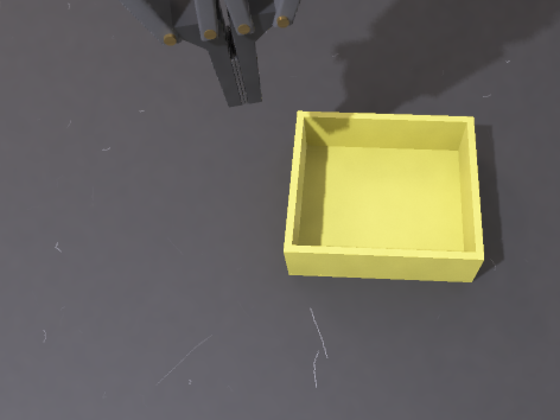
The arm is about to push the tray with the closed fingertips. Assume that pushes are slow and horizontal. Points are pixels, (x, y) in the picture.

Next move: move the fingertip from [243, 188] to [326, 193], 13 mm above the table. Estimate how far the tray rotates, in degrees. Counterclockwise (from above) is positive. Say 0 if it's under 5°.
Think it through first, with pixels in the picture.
In the picture, it goes mostly right.
The center of mass is at [382, 198].
The push's line passes through the center of mass.
Pushing right, through the center of mass, slides it with almost no turn.
Answer: 0
